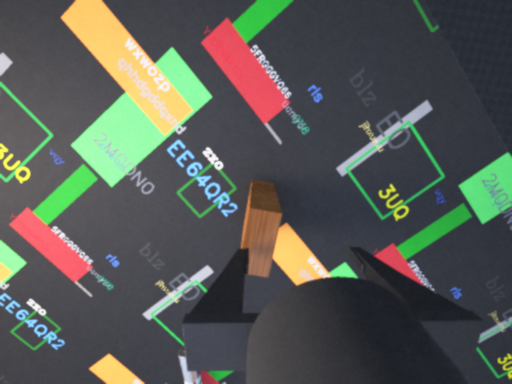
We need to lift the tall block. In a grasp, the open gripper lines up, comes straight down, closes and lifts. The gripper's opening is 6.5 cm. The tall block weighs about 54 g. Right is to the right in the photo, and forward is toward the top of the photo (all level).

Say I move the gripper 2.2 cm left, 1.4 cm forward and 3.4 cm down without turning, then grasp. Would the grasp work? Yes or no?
Yes
